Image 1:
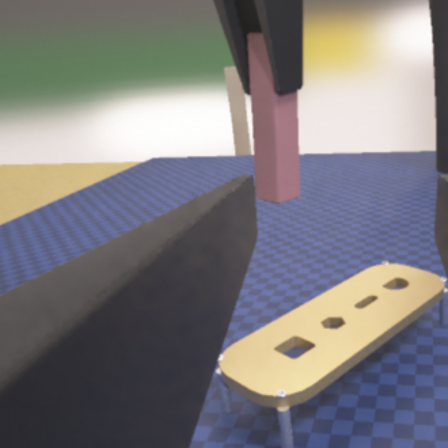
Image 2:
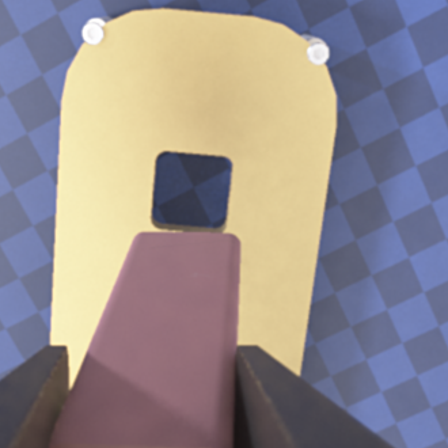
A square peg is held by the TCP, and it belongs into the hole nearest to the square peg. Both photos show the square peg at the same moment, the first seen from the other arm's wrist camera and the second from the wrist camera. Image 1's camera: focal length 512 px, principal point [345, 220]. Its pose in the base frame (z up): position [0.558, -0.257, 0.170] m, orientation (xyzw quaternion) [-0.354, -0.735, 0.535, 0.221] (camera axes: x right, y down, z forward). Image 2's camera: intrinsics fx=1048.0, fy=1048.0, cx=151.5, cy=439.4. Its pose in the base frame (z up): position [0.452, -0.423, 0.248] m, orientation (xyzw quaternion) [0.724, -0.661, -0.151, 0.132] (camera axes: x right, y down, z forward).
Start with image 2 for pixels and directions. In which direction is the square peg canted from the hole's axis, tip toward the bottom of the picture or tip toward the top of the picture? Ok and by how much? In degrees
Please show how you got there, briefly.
Tip at [186, 283]
50 mm back along its center line: [154, 437]
If it were straight, that would be at [178, 418]
The difference has a component of 19.3 px toward the bottom of the picture
At about 9.82 px/mm, that's 19.3 / 9.82 = 2.0 mm
Its rear end leans asin(2.0 / 50) = 2° that way, so its tip points toward the top of the picture
=> 2° up

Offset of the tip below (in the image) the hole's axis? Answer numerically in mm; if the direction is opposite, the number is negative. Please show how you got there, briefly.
Tip at [186, 283], hole at [191, 193]
Gap along the axis ≈ 77.2 mm
Pushed straight in, it lands at [191, 188]
Its miss has a component of 4.6 px toward the top of the picture
Scale that way ≈ 4.93 px/mm
Offset = 4.6 / 4.93 = 0.9 mm
=> -0.9

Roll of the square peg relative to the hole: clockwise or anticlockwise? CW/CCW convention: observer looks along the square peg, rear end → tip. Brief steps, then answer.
Across its tip, its midline runs from [137, 282] to [235, 284]
Matched to the hole, that would run from [137, 278] to [234, 288]
So it's rolled about 5° anticlockwise
=> Anticlockwise

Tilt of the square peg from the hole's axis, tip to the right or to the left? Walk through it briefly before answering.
Tip at [186, 283]
50 mm back along its center line: [154, 437]
If it were straight, that would be at [178, 418]
The difference has a component of 23.5 px to the left
At about 10.62 px/mm, that's 23.5 / 10.62 = 2.2 mm
Its rear end leans asin(2.2 / 50) = 3° that way, so its tip points to the right
=> Right
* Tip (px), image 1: [278, 197]
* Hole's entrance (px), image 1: [294, 347]
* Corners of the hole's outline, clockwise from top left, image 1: [271, 349], [295, 334], [317, 345], [294, 360]
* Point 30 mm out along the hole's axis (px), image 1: [289, 292]
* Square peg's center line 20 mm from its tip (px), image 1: [276, 152]
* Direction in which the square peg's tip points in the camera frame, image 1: [-0.01, 0.95, 0.32]
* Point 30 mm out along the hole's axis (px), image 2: [189, 222]
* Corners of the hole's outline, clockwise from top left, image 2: [155, 149], [234, 156], [226, 235], [149, 228]
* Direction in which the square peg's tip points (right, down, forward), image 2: [0.09, -0.42, 0.90]
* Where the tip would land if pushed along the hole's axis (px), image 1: [293, 347]

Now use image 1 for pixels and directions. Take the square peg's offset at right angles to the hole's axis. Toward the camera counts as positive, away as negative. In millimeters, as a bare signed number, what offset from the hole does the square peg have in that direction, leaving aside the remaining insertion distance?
0.7

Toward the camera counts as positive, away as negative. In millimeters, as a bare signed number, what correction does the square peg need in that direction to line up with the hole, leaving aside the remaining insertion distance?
-0.7

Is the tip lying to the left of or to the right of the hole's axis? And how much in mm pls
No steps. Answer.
0.7 mm left
